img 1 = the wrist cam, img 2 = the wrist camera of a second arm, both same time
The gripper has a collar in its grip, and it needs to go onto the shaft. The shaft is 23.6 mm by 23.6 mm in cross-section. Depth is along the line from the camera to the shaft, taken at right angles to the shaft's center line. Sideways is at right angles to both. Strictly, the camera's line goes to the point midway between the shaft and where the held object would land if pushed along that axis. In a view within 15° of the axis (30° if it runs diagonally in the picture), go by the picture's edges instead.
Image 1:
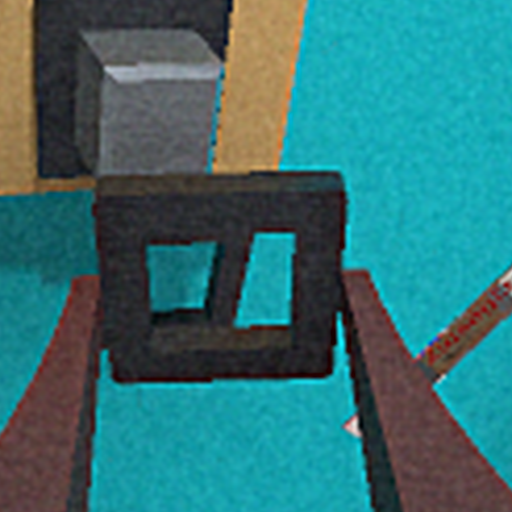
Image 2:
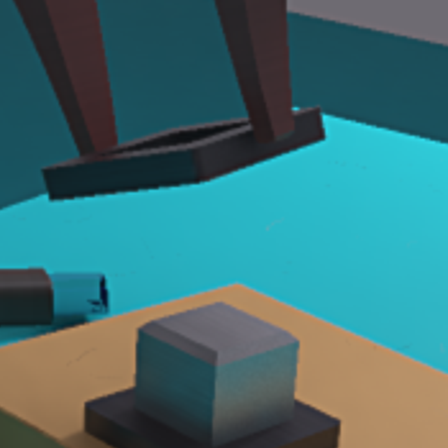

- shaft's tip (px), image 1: [163, 128]
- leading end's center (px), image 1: [220, 271]
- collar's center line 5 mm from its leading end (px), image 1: [221, 290]
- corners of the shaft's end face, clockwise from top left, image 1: [116, 80], [217, 78], [206, 172], [111, 178]
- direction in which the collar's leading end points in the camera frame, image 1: [-0.03, -0.64, 0.77]
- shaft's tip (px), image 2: [219, 325]
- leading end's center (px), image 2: [189, 170]
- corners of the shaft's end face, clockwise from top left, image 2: [151, 320], [220, 301], [286, 330], [217, 351]
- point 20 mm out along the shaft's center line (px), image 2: [225, 231]
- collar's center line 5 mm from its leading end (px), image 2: [183, 143]
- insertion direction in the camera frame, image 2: [-0.10, 0.87, 0.48]
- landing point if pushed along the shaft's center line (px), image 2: [180, 336]
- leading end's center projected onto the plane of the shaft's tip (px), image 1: [158, 179]
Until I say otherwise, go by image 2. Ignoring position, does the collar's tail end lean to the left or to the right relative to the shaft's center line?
left
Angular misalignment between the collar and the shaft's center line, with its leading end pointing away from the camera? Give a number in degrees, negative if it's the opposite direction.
-11
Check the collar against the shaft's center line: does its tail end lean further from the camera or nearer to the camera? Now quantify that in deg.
further, 11 deg
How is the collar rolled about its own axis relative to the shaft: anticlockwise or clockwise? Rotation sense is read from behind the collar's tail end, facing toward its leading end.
anticlockwise
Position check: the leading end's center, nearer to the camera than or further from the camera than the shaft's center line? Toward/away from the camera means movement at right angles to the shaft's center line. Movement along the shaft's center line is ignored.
nearer
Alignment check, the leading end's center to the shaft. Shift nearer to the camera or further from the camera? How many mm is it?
further, 7.4 mm
